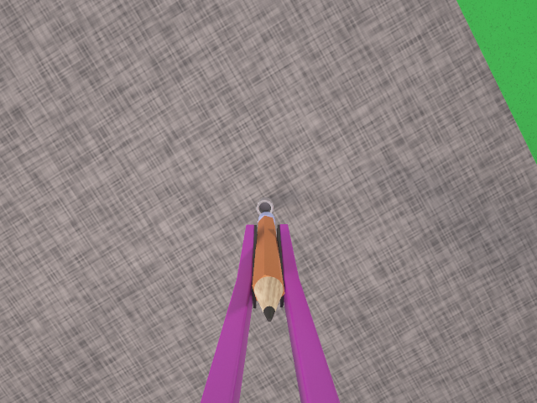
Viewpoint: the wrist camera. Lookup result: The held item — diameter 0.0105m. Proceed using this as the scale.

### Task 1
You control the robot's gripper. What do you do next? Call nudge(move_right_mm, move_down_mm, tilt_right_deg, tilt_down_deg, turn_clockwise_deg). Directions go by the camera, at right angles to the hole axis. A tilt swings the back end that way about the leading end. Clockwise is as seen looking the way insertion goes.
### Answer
nudge(-1.5, 2.0, 0, -7, 0)
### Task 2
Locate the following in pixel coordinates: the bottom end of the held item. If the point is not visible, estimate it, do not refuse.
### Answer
(266, 219)
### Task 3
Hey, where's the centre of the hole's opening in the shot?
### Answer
(264, 208)
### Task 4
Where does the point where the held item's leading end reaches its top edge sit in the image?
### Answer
(266, 212)
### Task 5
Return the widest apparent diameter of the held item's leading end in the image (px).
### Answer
13 px
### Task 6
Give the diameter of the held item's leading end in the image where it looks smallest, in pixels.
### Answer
13 px
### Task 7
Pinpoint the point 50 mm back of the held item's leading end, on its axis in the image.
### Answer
(267, 249)
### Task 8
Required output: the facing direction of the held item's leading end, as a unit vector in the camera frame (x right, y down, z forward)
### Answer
[-0.02, -0.20, 0.98]
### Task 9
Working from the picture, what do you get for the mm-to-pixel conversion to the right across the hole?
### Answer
1.0
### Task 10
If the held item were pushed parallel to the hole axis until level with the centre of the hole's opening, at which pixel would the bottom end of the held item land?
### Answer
(266, 206)
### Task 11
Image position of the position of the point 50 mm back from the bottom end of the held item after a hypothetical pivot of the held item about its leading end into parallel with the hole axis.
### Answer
(266, 236)
